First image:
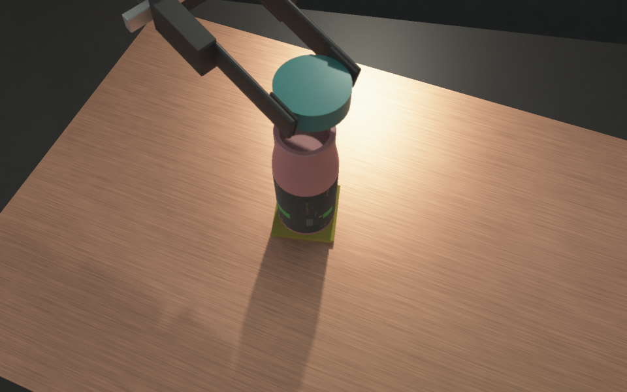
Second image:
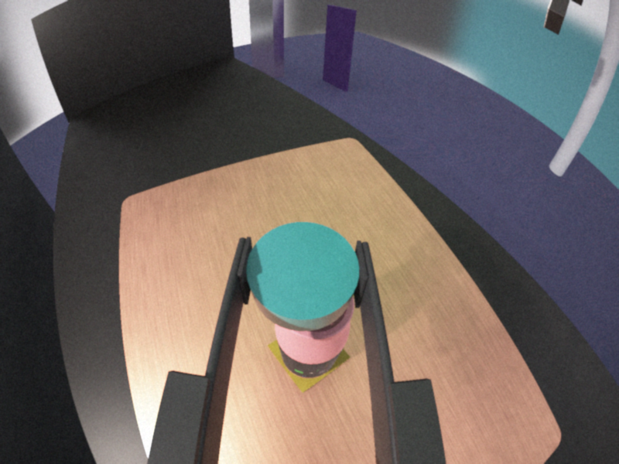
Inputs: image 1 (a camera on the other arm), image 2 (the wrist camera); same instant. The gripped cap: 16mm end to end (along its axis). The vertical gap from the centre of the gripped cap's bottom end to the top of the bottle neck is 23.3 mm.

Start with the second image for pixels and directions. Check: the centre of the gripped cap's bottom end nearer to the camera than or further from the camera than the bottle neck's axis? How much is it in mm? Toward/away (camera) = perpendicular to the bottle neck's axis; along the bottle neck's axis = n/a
0.6 mm nearer
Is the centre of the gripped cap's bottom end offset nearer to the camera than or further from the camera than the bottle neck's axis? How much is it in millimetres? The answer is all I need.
0.6 mm nearer
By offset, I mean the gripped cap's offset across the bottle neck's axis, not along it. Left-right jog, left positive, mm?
-7.6 mm
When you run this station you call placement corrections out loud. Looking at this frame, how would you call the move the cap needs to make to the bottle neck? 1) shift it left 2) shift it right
2
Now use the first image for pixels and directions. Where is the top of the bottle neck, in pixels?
x=304, y=129
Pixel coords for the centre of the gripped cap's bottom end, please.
x=312, y=101
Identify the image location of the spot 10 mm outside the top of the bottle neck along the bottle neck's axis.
x=304, y=120
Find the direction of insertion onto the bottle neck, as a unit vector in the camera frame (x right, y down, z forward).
[0.00, 0.46, 0.89]
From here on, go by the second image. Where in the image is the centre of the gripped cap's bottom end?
x=302, y=282
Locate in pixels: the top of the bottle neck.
x=315, y=301
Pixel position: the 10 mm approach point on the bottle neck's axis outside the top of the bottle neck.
x=316, y=294
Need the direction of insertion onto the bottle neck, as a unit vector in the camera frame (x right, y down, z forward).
[-0.03, 0.61, 0.79]
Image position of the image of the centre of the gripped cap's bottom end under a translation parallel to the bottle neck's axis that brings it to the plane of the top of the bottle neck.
x=302, y=301
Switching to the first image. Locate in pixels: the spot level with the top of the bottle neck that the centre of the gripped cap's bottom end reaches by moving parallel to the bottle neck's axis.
x=312, y=123
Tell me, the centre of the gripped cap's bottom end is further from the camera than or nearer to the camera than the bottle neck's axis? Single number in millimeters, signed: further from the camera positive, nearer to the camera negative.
+5.5
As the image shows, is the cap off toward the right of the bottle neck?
Yes
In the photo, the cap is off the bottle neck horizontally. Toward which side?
The right side
